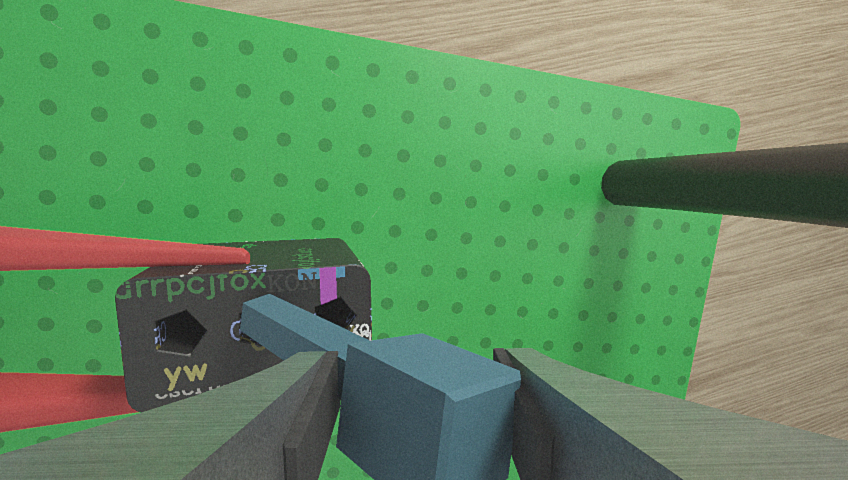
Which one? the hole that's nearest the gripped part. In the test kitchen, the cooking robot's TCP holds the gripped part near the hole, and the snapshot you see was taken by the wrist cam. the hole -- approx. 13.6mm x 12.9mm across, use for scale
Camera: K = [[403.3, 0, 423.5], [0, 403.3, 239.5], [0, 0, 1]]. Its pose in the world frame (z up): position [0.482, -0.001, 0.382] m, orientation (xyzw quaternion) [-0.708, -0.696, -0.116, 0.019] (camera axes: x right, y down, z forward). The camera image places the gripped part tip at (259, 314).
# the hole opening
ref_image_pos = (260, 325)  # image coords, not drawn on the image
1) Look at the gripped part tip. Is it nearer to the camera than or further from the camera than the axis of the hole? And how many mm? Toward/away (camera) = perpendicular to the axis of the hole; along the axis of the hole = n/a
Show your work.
Tip at (259, 314), hole at (260, 325)
Gap along the axis ≈ 4.8 mm
Pushed straight in, it lands at (260, 309)
Its miss has a component of 15.9 px nearer to the camera
Scale that way ≈ 3.22 px/mm
Offset = 15.9 / 3.22 = 4.9 mm
Final answer: 4.9 mm nearer
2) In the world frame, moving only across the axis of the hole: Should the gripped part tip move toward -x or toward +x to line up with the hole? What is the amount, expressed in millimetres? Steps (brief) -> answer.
Move to the right ≈ 1.2 mm, along [0.29, 0.95, -0.11]
Move further from the camera ≈ 4.9 mm, along [0.96, -0.29, 0.02]
x: 1.2 × 0.29 + 4.9 × 0.96 = 5.1 mm
Final answer: 5.1 mm +x
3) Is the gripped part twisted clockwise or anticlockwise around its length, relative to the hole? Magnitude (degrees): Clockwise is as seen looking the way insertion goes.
10° clockwise
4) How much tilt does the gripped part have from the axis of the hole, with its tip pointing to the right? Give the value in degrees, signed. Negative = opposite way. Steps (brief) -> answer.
Tip at (259, 314)
50 mm back along its center line: (359, 372)
If it were straight, that would be at (234, 404)
The difference has a component of 117.0 px to the right
At about 5.35 px/mm, that's 117.0 / 5.35 = 21.9 mm
Its back end leans asin(21.9 / 50) = 26° that way, so its tip points to the left
Final answer: -26
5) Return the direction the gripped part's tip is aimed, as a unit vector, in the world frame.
[-0.01, -0.55, -0.83]
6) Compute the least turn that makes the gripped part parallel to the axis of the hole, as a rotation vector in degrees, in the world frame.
[27, 0, 0]
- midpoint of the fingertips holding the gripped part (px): (416, 377)
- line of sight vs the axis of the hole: 20°
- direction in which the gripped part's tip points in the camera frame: [-0.70, -0.11, 0.71]
